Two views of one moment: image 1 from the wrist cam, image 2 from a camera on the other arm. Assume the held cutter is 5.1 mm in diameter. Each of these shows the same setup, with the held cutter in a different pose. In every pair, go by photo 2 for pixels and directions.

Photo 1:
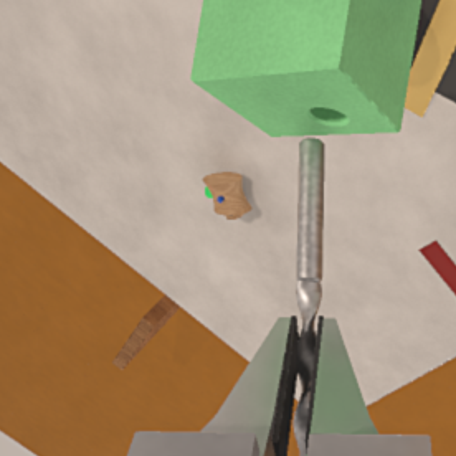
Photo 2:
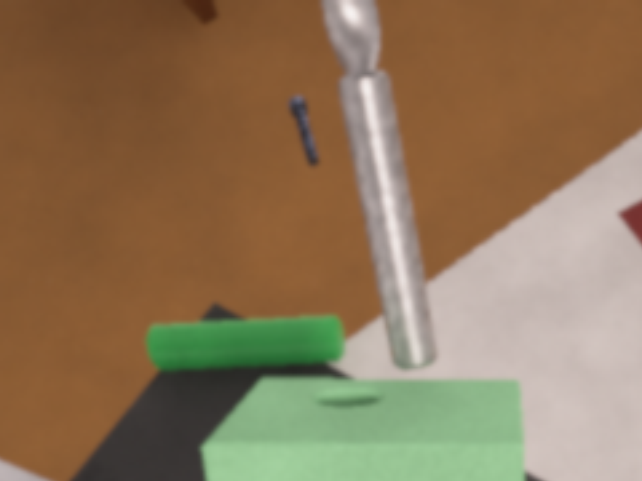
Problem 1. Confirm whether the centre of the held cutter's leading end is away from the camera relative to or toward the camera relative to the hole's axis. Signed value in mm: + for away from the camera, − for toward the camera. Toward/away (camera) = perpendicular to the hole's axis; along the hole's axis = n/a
5
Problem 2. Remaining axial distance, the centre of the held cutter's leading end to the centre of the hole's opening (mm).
2 mm

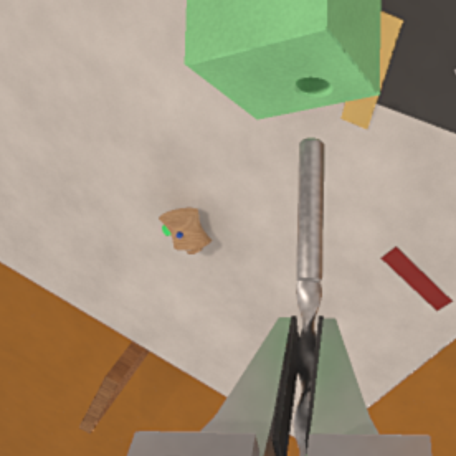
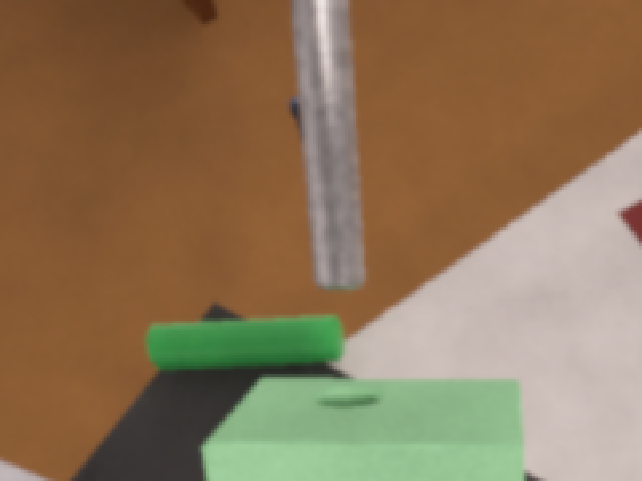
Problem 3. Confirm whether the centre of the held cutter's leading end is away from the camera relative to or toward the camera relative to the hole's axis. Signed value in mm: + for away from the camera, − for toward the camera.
0
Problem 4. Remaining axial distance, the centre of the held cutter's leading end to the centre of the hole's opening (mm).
11 mm

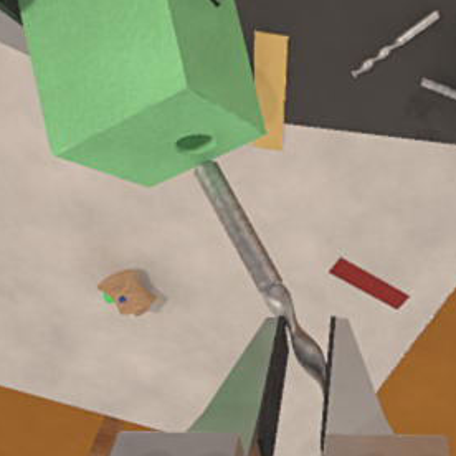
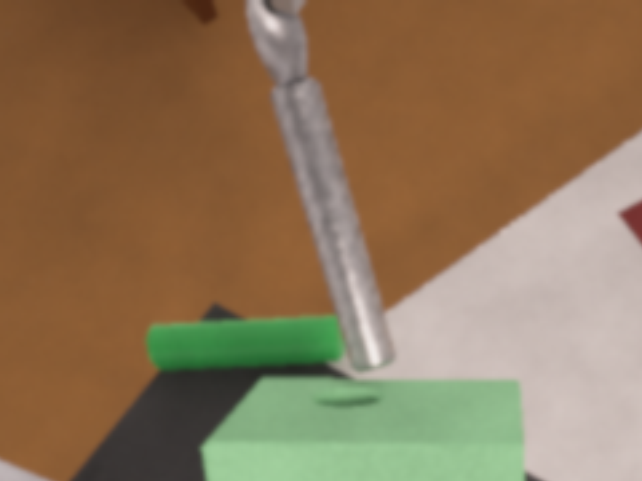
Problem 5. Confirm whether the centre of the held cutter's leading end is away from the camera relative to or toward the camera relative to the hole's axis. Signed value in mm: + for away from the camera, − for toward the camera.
5
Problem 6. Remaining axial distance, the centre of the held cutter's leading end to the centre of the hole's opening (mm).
2 mm
